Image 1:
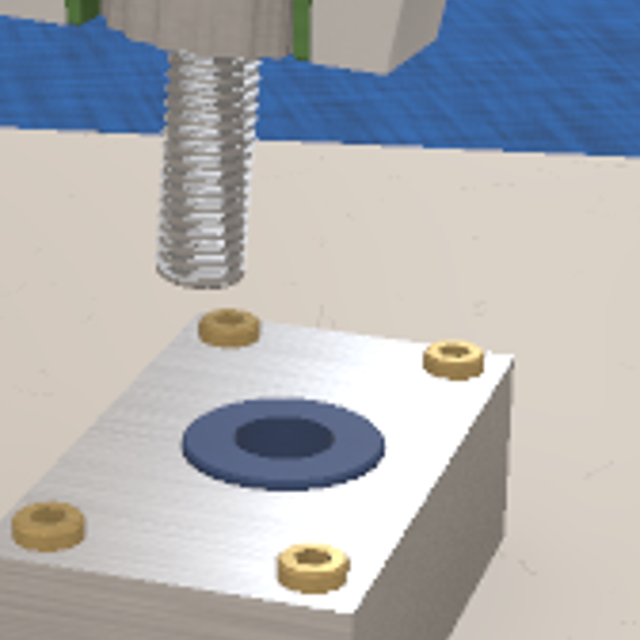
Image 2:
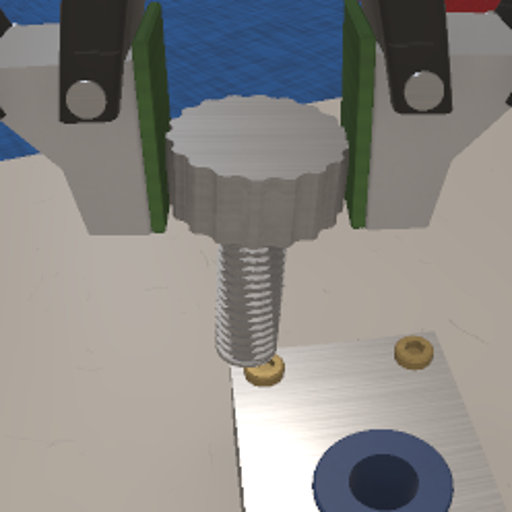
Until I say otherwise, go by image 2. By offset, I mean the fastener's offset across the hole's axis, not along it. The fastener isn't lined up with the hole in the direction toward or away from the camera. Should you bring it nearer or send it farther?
Nearer
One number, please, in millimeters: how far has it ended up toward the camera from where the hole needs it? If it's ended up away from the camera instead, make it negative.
-20.2 mm
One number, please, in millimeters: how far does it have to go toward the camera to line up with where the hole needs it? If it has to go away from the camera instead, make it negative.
+20.2 mm
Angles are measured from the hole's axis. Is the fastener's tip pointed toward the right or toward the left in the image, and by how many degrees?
Toward the left, 4°
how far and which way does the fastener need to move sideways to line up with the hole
22.1 mm right
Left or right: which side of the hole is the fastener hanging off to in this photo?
left
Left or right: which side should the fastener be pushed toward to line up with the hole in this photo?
right
